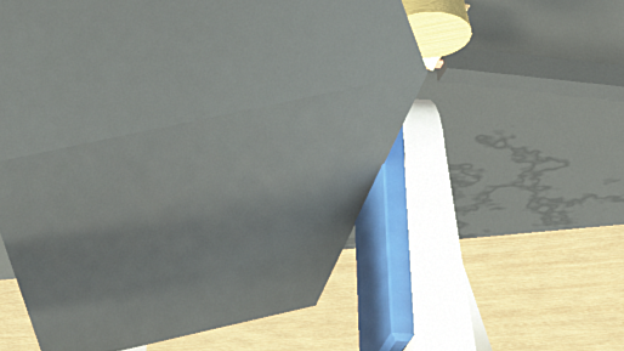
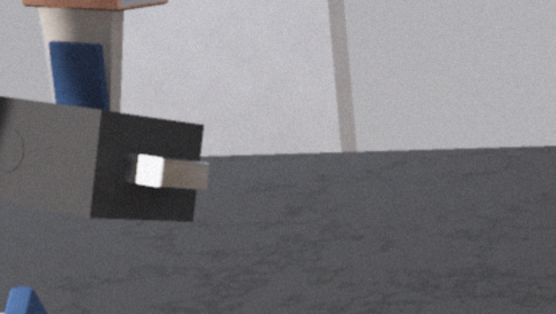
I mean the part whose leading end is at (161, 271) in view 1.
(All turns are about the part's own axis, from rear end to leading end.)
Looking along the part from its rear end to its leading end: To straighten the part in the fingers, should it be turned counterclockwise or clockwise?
Clockwise

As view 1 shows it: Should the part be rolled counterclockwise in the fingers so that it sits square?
No

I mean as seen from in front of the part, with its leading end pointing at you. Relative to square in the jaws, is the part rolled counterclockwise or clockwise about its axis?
Clockwise

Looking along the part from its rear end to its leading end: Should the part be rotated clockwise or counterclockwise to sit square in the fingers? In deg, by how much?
16° clockwise
